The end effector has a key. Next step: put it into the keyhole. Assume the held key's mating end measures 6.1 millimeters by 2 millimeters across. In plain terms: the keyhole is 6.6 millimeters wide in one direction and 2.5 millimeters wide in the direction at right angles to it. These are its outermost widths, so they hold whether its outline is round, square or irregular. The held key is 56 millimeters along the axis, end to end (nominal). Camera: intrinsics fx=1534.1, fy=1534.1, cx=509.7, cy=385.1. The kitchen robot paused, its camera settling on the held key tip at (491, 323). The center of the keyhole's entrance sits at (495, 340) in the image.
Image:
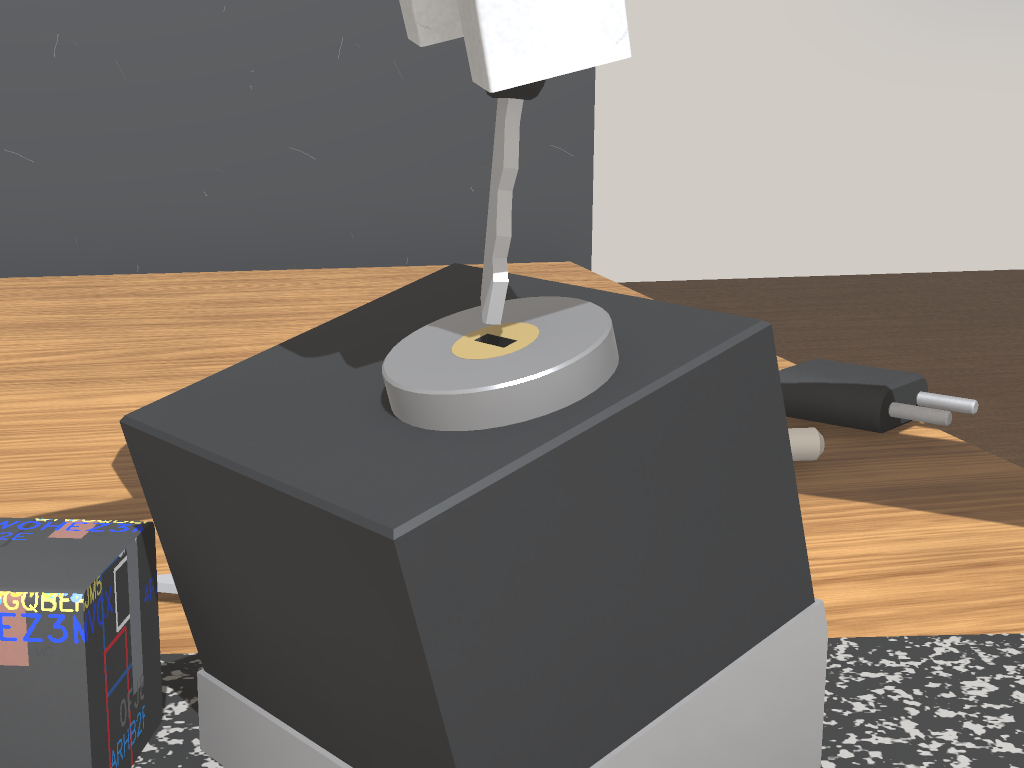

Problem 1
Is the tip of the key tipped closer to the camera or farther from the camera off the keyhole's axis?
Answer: Closer
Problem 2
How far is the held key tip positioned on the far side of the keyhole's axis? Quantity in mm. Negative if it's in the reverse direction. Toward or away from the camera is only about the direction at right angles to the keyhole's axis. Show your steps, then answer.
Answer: Tip at (491, 323), keyhole at (495, 340)
Gap along the axis ≈ 2.6 mm
Pushed straight in, it lands at (495, 340)
Its miss has a component of 0.2 px closer to the camera
Scale that way ≈ 2.6 px/mm
Offset = 0.2 / 2.6 = 0.1 mm
Final answer: -0.1
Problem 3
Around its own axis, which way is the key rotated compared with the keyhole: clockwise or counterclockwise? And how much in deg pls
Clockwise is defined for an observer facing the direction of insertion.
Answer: 24 degrees clockwise
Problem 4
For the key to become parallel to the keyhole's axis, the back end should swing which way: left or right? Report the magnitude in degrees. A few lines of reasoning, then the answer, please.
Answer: Tip at (491, 323)
30 mm back along its center line: (511, 97)
If it were straight, that would be at (441, 106)
The difference has a component of 71.5 px right
At about 7.75 px/mm, that's 71.5 / 7.75 = 9.2 mm
Its back end leans asin(9.2 / 30) = 18° that way, so its tip points left
Final answer: 18 degrees left
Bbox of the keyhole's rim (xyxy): [473, 333, 518, 348]
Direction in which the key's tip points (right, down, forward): [-0.09, 0.98, 0.16]
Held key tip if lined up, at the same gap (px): (491, 323)
